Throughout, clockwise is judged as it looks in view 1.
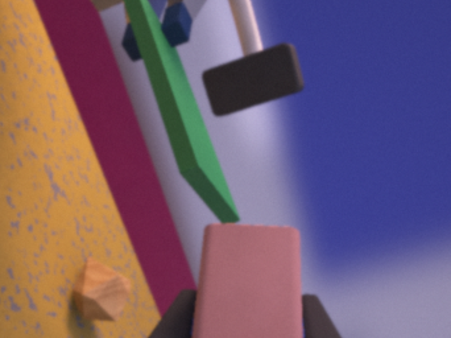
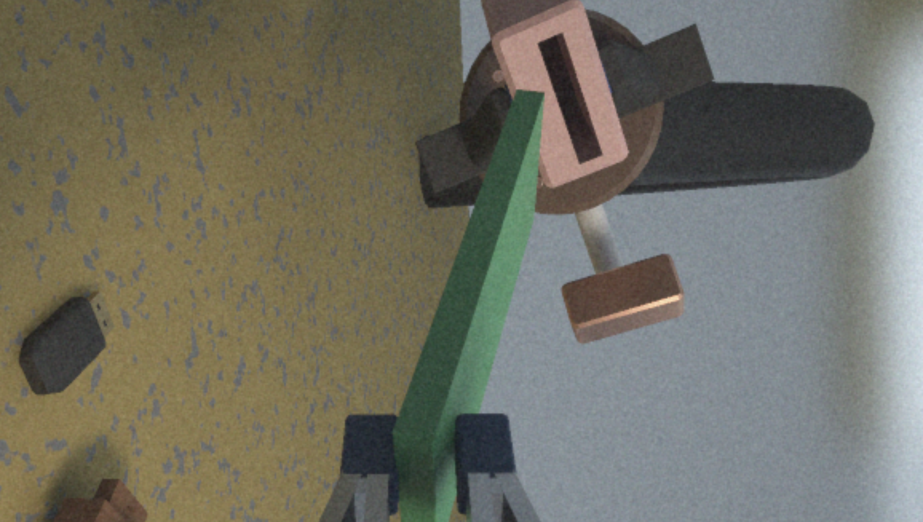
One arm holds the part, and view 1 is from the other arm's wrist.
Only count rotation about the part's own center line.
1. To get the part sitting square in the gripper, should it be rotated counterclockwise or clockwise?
counterclockwise
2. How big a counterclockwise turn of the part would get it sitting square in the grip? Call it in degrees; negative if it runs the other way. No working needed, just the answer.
2.0
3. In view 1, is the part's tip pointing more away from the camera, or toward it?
toward
